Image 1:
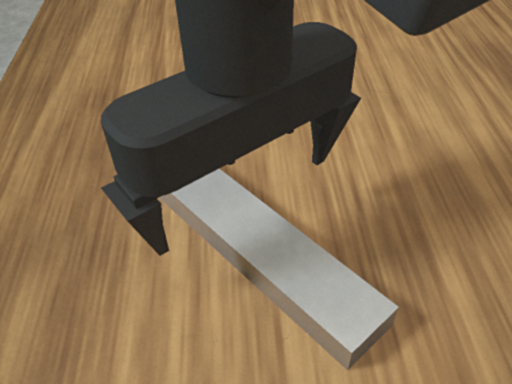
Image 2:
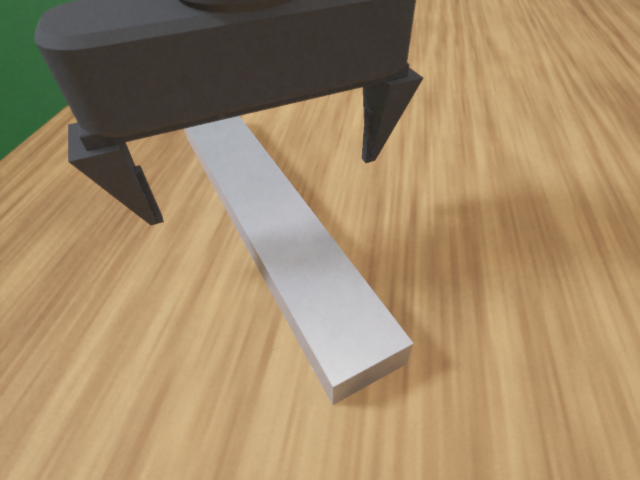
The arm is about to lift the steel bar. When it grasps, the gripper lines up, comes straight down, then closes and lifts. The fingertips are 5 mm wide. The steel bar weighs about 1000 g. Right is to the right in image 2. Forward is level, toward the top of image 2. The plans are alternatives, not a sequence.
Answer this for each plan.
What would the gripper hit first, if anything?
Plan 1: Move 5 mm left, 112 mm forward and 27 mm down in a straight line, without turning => The steel bar
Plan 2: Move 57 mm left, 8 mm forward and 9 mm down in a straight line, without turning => Nothing
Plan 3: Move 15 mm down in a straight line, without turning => Nothing
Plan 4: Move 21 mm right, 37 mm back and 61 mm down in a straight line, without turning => The table
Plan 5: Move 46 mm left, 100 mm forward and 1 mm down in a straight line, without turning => Nothing
